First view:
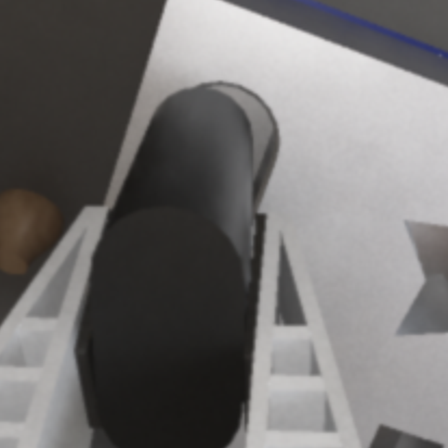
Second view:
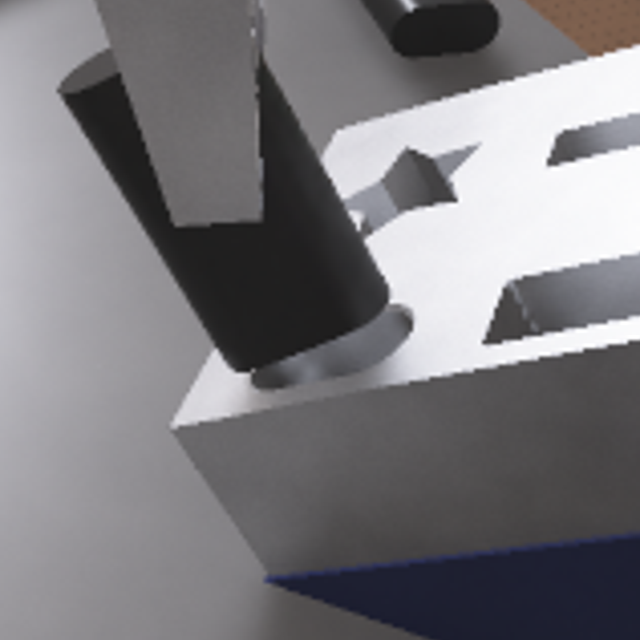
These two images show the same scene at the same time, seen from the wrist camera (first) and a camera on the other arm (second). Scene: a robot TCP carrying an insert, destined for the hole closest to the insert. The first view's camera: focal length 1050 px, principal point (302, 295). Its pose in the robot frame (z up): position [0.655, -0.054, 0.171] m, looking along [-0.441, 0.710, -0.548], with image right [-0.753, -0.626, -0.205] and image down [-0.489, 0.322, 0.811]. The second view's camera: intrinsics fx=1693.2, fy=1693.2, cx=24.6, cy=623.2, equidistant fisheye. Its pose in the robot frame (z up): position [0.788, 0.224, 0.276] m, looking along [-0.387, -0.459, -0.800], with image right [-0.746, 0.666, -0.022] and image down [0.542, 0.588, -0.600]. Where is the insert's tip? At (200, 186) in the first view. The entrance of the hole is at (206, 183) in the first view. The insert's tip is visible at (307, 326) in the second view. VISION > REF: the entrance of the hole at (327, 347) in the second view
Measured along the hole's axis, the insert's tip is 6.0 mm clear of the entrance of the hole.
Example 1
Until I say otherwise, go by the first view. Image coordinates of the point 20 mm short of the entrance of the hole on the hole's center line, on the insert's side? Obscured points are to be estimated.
(195, 217)
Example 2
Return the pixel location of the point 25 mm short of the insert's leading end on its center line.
(191, 235)
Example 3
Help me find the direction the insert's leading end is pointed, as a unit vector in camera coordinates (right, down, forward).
[-0.03, -0.40, 0.92]
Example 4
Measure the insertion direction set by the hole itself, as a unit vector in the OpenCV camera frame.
[0.00, -0.38, 0.93]
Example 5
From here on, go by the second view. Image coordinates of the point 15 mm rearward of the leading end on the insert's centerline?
(271, 263)
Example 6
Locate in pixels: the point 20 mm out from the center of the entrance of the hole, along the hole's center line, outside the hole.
(278, 266)
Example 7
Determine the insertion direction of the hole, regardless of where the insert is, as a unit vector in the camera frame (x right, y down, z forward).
[0.54, 0.68, 0.49]
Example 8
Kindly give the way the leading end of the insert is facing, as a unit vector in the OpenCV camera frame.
[0.52, 0.71, 0.48]
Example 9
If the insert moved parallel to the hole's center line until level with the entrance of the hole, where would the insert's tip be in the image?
(322, 350)
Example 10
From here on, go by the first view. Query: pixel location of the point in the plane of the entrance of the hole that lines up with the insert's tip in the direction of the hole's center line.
(204, 176)
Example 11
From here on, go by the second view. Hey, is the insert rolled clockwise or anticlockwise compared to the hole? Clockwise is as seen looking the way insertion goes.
Anticlockwise
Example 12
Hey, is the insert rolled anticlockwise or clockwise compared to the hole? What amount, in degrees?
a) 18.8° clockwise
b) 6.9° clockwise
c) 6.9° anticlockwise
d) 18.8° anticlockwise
d
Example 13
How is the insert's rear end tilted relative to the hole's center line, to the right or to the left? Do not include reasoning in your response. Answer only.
Right
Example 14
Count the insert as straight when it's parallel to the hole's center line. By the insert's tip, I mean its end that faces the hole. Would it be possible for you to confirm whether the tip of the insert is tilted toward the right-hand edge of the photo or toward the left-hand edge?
It is tilted toward the left-hand edge.
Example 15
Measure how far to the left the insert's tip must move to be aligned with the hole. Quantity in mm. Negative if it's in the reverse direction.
-1.3
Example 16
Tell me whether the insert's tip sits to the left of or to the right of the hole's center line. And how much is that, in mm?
1.3 mm left
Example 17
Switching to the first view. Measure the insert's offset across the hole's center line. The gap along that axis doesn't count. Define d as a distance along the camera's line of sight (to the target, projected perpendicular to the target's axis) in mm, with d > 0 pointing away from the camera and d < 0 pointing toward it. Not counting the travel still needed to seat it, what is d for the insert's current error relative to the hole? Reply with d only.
-1.1
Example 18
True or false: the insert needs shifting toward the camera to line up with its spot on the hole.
False
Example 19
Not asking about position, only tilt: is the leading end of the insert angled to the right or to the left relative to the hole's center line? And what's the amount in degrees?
2.1° left
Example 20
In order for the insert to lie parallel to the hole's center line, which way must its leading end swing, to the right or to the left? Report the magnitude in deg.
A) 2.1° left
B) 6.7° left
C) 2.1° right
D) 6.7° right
C
